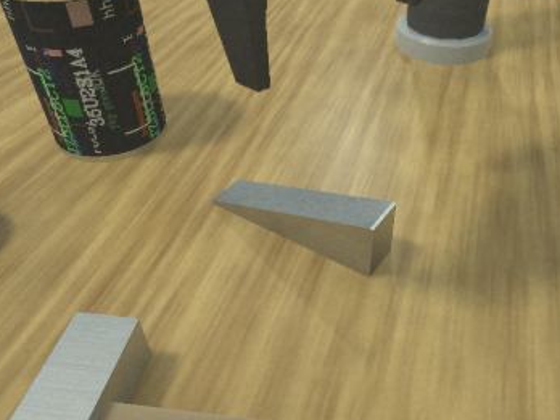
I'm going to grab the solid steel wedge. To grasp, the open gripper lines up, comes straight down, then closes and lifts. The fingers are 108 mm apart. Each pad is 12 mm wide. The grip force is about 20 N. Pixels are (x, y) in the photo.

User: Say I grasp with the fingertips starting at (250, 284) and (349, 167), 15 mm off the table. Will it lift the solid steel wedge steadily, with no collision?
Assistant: Yes.
